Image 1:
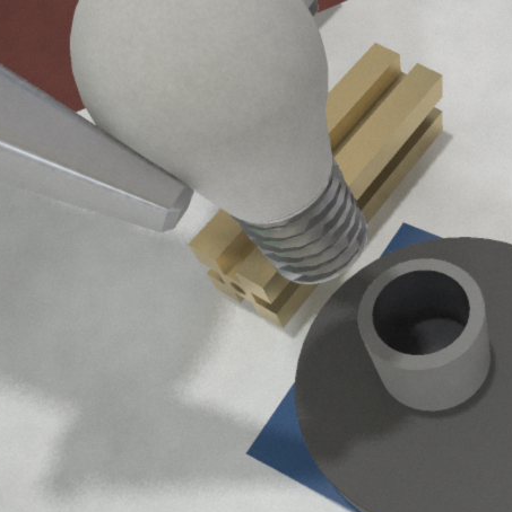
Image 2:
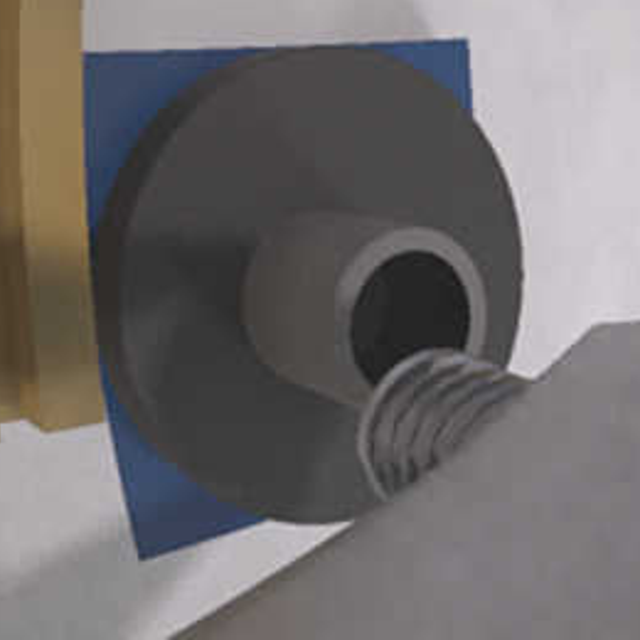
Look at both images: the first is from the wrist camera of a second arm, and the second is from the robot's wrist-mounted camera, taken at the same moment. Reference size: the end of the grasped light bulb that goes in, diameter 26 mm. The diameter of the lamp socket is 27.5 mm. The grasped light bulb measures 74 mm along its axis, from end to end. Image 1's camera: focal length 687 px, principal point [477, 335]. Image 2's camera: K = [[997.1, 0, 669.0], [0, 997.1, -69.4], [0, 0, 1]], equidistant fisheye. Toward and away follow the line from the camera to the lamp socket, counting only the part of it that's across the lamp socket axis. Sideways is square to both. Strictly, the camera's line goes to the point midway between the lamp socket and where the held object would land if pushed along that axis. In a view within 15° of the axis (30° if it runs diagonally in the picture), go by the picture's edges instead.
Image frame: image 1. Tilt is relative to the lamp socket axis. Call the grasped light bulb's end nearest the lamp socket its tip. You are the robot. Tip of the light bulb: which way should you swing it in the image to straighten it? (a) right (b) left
b
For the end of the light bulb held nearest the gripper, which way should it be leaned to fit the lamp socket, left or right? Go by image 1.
right
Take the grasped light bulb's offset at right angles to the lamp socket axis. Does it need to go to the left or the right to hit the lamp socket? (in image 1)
right
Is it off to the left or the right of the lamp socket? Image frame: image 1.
left
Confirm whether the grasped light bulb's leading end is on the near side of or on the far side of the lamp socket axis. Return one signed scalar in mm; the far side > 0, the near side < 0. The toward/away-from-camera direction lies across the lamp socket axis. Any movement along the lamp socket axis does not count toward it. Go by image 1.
+11
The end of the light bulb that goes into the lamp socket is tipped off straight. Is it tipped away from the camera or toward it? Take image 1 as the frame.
toward
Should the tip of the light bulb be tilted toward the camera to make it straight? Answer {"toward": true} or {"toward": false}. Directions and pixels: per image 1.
{"toward": false}
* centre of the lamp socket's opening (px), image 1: [420, 311]
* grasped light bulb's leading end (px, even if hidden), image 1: [320, 242]
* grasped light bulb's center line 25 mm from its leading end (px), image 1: [276, 175]
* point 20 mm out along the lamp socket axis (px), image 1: [409, 272]
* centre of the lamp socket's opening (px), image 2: [413, 325]
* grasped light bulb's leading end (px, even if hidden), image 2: [429, 428]
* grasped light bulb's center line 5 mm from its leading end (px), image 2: [449, 439]
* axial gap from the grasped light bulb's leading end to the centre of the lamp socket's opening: 29 mm
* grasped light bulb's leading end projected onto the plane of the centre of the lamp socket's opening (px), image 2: [321, 385]
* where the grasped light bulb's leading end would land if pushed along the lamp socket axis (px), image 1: [347, 301]
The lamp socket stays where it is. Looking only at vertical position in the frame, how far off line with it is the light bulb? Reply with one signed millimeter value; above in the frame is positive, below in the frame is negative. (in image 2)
-15 mm
